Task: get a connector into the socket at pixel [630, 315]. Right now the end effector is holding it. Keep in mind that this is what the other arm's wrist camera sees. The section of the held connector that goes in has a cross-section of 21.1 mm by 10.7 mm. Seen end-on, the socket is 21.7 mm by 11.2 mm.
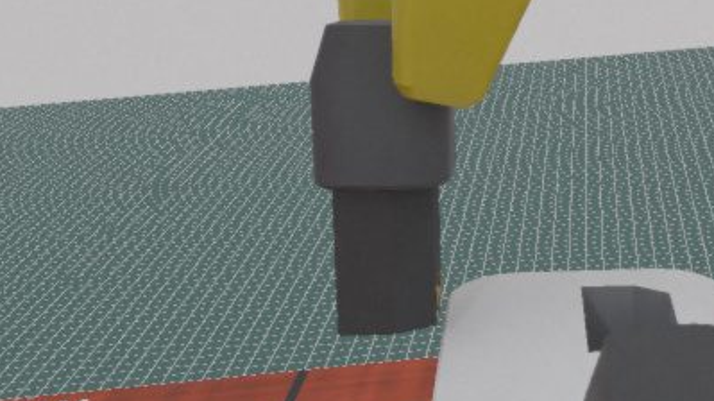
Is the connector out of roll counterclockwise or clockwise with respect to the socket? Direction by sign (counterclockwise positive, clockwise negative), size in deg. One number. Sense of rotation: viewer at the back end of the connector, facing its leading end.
+1
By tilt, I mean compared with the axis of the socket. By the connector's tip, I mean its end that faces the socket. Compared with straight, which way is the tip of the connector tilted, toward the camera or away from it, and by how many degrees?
Toward the camera, 8°
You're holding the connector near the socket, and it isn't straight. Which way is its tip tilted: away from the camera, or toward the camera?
toward
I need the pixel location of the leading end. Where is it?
(394, 312)
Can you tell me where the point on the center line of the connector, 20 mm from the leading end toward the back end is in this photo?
(388, 146)
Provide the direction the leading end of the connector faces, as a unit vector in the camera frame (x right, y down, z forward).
[0.00, 0.99, 0.16]
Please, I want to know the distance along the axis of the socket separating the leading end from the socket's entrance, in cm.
0.15
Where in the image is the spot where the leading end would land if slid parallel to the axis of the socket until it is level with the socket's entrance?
(394, 324)
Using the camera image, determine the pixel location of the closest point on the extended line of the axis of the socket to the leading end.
(630, 304)
